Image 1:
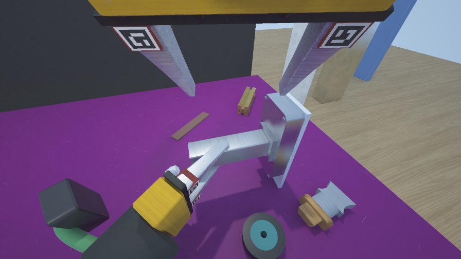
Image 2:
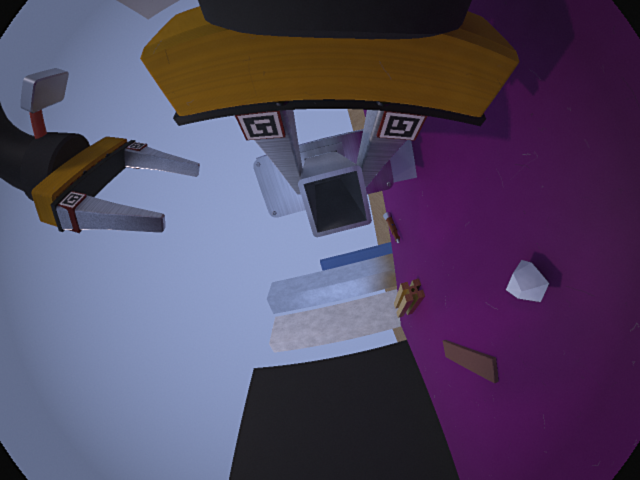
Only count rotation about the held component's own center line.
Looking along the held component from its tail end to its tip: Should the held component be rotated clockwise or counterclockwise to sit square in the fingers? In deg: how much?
14° clockwise
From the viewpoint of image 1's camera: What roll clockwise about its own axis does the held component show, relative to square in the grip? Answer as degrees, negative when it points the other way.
-14
